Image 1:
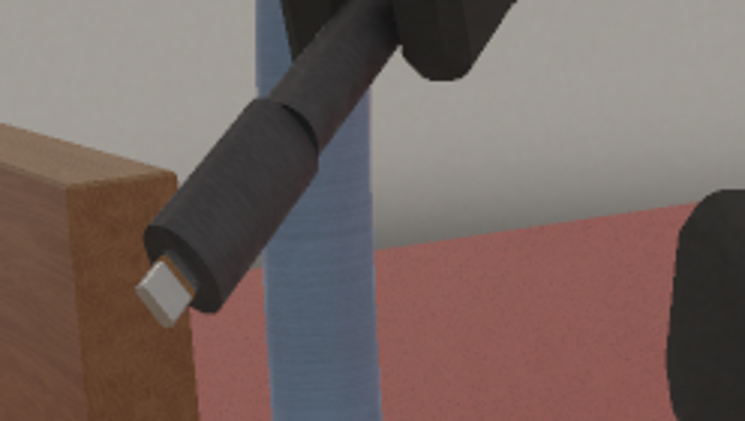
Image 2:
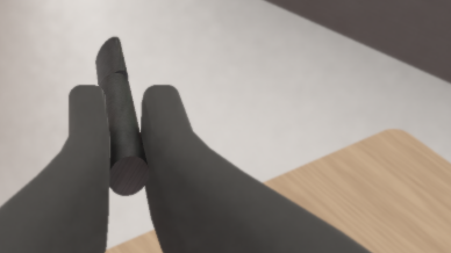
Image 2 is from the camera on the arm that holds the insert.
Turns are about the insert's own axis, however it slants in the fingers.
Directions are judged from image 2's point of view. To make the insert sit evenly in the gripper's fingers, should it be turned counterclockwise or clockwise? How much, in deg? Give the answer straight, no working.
28 degrees counterclockwise

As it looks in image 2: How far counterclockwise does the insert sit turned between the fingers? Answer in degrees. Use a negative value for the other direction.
-28
